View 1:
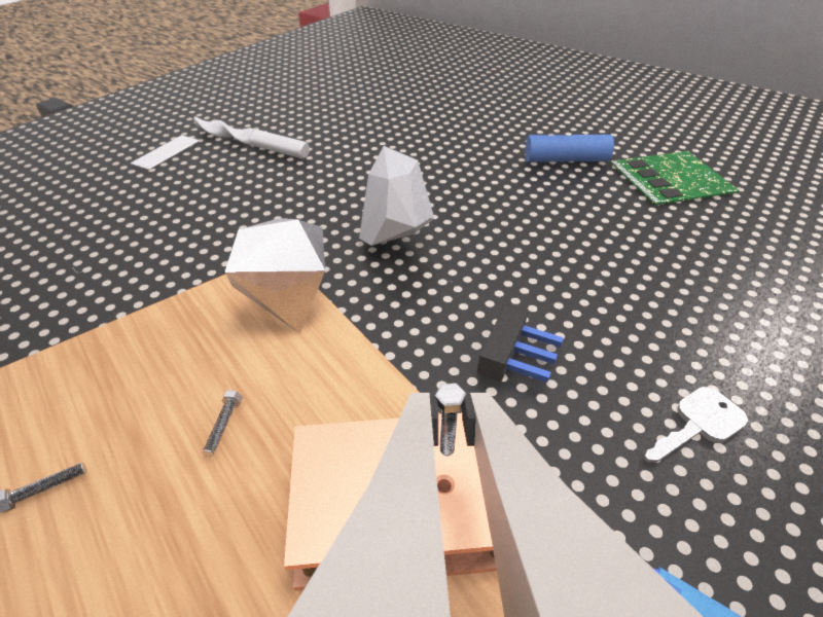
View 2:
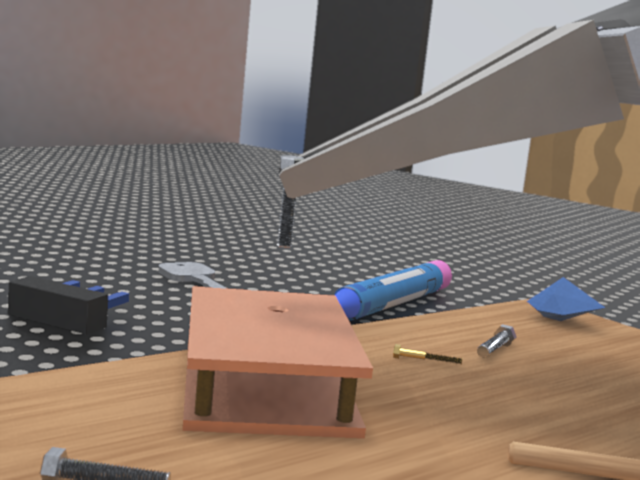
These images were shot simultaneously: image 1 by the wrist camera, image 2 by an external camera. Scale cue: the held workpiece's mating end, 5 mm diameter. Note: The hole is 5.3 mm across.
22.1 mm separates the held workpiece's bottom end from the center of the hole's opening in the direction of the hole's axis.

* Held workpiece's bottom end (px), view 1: (446, 450)
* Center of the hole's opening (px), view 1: (444, 484)
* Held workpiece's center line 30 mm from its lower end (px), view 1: (450, 393)
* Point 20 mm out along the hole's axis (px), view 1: (446, 453)
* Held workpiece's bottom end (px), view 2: (284, 245)
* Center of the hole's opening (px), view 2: (278, 309)
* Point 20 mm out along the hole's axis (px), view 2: (283, 252)
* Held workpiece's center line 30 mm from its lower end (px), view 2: (292, 157)
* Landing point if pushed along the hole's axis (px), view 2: (278, 309)
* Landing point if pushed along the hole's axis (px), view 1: (444, 484)
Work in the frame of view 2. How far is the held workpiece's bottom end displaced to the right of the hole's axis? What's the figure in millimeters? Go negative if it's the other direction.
0.0
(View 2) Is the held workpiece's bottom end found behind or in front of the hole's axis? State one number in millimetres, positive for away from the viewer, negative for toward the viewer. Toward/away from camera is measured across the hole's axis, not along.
0.0
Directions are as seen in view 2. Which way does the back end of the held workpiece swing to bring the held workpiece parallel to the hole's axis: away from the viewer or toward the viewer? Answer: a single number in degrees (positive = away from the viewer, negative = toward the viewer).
0
